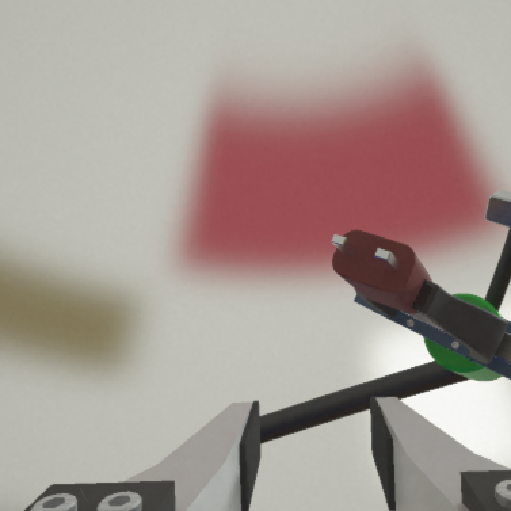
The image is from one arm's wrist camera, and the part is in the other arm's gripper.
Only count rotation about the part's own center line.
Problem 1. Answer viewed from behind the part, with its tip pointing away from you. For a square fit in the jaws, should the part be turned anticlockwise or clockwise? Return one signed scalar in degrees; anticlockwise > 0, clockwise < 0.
5
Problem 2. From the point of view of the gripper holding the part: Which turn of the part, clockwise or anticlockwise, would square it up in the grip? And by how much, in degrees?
anticlockwise, 5°
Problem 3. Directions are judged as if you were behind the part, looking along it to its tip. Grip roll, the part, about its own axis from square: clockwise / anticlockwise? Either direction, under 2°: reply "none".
clockwise
